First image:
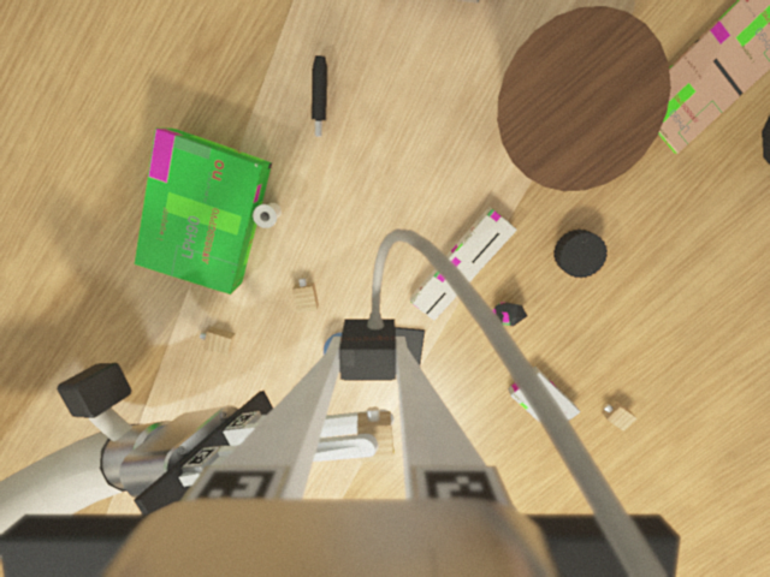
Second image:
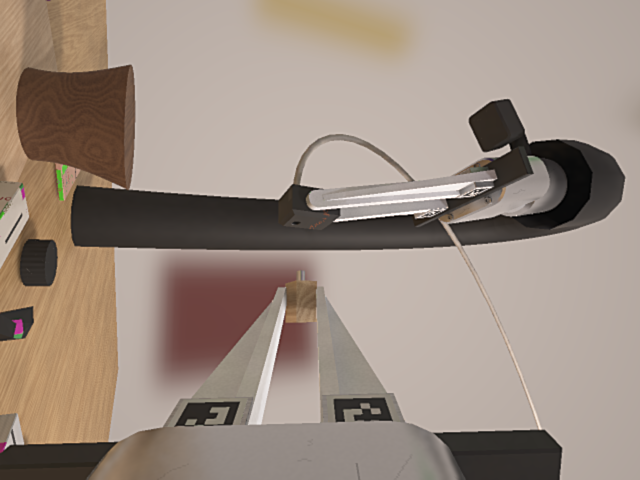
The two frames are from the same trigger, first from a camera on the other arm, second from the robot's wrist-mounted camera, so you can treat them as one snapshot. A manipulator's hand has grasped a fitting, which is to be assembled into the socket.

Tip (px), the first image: (373, 408)
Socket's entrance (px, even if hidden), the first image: (375, 357)
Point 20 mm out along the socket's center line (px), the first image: (376, 395)
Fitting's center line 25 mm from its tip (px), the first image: (376, 451)
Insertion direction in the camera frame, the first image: [0.00, -0.92, -0.38]
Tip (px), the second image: (300, 271)
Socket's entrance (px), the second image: (296, 223)
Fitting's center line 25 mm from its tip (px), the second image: (301, 320)
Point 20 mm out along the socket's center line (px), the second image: (296, 259)
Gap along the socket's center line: 27 mm
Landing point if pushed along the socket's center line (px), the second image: (300, 222)
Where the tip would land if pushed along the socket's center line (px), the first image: (372, 359)

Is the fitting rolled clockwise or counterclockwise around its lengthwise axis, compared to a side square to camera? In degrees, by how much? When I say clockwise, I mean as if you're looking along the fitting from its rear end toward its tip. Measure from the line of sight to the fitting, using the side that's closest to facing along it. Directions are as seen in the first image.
Unclear from this view: somewhere between 4.0 deg clockwise and 38.0 deg counterclockwise. A closer look or another angle would help.

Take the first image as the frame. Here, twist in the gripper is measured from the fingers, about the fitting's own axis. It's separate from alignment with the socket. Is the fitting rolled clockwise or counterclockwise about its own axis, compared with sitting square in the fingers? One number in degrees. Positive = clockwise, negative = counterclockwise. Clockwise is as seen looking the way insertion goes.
23.7

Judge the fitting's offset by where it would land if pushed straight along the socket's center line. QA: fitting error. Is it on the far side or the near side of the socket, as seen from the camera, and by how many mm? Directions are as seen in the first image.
Near side, 2 mm

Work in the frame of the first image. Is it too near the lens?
Yes

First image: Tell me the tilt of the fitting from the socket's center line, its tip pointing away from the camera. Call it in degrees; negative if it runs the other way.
1.6

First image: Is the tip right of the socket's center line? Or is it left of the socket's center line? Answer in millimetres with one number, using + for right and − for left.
-2
